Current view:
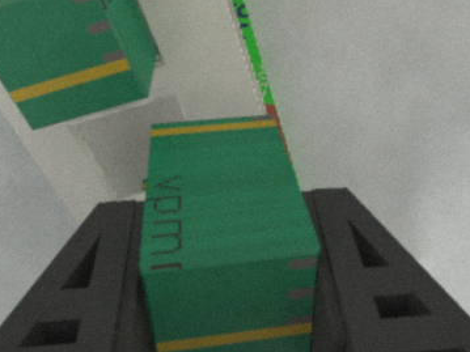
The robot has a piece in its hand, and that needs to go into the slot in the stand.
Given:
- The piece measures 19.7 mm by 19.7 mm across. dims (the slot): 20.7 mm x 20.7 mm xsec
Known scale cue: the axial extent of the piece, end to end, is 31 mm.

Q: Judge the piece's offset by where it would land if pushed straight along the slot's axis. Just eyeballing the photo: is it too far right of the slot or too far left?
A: It's too far right.
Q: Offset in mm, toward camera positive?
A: 9 mm
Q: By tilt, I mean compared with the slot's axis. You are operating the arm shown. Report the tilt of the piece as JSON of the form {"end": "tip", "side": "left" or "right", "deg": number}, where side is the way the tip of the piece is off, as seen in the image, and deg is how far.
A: {"end": "tip", "side": "left", "deg": 3}
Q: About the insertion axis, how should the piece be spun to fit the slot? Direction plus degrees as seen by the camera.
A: CCW 15°
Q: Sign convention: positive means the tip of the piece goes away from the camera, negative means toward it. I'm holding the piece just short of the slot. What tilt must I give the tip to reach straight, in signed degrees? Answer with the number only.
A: -3
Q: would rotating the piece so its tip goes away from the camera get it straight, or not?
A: no
